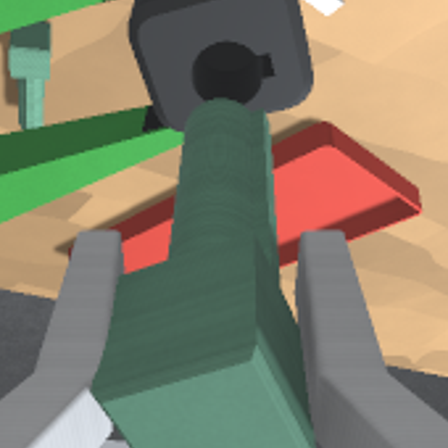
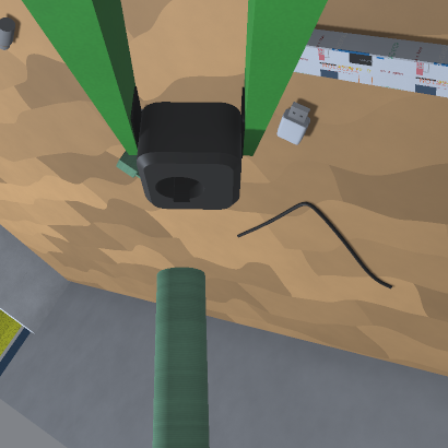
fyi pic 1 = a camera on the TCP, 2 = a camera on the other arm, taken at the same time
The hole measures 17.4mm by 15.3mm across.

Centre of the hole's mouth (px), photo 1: [227, 75]
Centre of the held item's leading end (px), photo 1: [221, 133]
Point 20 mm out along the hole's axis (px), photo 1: [226, 122]
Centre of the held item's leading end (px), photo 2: [181, 274]
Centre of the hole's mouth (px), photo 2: [179, 188]
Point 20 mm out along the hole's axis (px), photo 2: [176, 251]
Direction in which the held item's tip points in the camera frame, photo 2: [-0.02, -0.83, 0.56]
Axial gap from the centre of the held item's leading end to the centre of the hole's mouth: 26.9 mm
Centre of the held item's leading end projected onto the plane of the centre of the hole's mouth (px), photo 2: [185, 187]
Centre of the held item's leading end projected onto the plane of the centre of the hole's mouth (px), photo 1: [222, 69]
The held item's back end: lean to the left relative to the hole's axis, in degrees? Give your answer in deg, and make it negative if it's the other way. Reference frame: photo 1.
1
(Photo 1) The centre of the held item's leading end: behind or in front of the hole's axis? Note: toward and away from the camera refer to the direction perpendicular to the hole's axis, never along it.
In front
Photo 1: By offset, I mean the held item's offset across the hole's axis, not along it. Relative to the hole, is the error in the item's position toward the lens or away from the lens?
Toward the lens
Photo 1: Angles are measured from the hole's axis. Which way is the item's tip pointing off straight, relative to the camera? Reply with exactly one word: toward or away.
away
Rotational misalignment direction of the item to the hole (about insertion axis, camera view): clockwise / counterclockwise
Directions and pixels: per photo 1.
counterclockwise
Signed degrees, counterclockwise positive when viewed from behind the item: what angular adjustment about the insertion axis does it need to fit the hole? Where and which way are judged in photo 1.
-7
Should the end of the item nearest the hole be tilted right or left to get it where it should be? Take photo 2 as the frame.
right
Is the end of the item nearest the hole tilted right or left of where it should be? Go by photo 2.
left
